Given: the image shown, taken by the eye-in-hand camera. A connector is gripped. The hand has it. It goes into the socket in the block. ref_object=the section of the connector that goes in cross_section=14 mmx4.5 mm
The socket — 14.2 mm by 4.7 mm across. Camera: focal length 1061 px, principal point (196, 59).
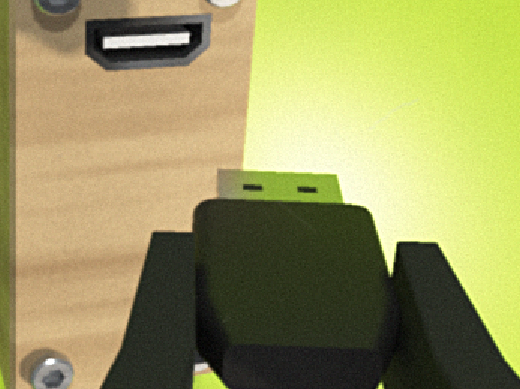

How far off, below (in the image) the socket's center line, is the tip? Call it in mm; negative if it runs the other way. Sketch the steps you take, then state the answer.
Tip at (275, 186), socket at (148, 42)
Gap along the axis ≈ 18.8 mm
Pushed straight in, it lands at (220, 122)
Its miss has a component of 88.5 px toward the bottom of the picture
Scale that way ≈ 7.08 px/mm
Offset = 88.5 / 7.08 = 12.5 mm
Final answer: 12.5
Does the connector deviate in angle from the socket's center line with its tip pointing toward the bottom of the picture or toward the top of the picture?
up
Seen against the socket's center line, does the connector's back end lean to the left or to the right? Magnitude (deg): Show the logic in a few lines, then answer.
Tip at (275, 186)
30 mm back along its center line: (299, 353)
If it were straight, that would be at (400, 334)
The difference has a component of 95.4 px to the left
At about 10.03 px/mm, that's 95.4 / 10.03 = 9.5 mm
Its back end leans asin(9.5 / 30) = 18° that way, so its tip points to the right
Final answer: 18 degrees left
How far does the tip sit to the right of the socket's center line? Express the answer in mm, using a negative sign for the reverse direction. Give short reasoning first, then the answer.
Tip at (275, 186), socket at (148, 42)
Gap along the axis ≈ 18.8 mm
Pushed straight in, it lands at (220, 122)
Its miss has a component of 72.0 px to the right
Scale that way ≈ 7.39 px/mm
Offset = 72.0 / 7.39 = 9.7 mm
Final answer: 9.7
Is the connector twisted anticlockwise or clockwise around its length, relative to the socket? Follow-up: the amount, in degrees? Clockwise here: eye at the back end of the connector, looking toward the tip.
1 degree anticlockwise
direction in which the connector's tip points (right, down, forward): [-0.01, -0.40, 0.92]
